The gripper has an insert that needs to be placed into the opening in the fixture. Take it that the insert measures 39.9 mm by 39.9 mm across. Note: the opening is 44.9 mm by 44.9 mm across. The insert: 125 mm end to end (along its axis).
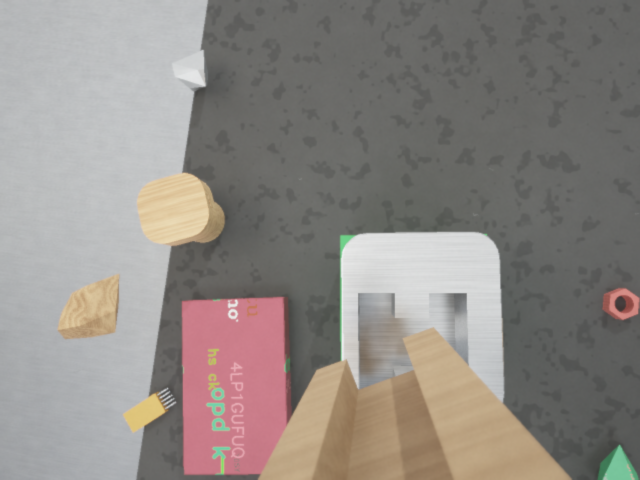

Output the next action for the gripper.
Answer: Swing the insert's tail end 3° toward the top of the picture, pivoting on its tip. Turn it 21° clockwise, as seen from its tail end. Move the insert 0.92 cm right and 1.33 cm toward the top of the picture. Then slide it straight in.

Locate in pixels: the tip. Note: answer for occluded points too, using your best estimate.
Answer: [397, 408]

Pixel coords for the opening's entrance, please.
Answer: [412, 347]

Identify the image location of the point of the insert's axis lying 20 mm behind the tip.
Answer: [401, 430]

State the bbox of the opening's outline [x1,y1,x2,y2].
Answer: [357, 293, 469, 404]

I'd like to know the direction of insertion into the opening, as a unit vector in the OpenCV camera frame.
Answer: [0.10, 0.09, 0.99]

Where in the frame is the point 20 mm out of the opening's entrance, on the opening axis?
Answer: [417, 354]

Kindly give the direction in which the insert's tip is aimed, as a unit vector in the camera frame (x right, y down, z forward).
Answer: [0.11, 0.04, 0.99]

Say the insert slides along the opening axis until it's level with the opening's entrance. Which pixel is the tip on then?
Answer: [390, 380]
